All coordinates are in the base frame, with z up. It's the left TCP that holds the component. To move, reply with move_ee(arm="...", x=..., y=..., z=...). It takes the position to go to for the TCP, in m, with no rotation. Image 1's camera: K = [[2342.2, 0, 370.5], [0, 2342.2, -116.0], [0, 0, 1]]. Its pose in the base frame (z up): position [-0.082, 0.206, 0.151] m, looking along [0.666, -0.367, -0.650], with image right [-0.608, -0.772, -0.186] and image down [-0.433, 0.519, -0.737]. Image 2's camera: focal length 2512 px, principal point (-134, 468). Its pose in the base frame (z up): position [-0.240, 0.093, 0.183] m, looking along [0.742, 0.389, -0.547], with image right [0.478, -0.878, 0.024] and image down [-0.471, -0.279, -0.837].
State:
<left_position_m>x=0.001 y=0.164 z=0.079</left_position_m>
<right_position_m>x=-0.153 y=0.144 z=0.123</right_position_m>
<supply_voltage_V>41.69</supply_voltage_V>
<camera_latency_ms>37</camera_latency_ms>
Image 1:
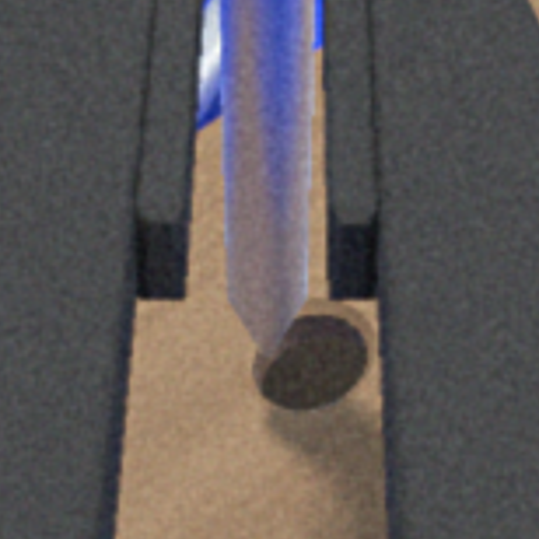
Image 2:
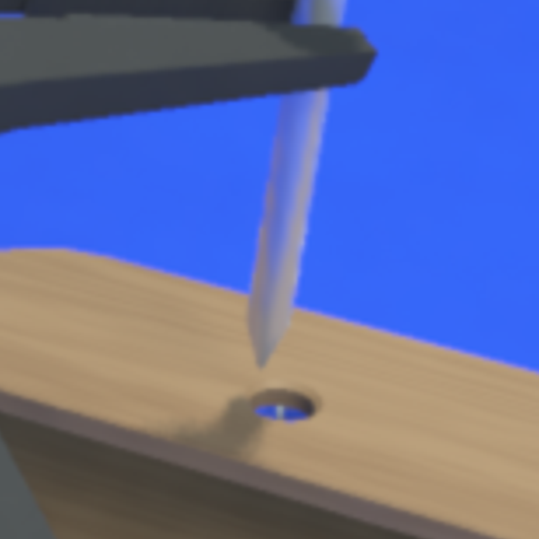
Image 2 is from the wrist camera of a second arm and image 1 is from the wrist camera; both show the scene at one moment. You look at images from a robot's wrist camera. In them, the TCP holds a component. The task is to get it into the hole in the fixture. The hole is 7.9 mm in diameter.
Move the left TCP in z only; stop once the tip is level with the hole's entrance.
move_ee(arm="left", x=0.001, y=0.164, z=0.075)
